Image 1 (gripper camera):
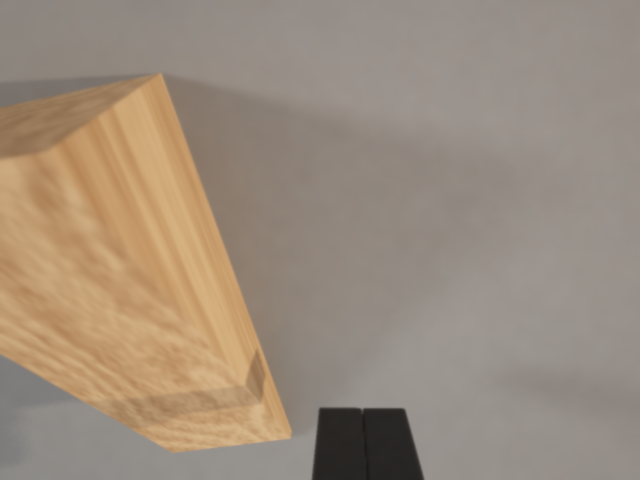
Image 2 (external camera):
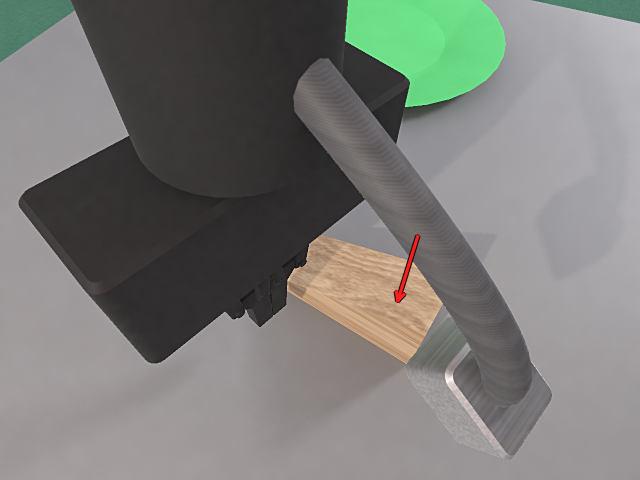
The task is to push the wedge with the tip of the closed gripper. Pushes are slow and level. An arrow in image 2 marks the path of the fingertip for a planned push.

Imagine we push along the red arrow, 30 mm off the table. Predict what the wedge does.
It slides, and turns clockwise by about 30° (seen from above).
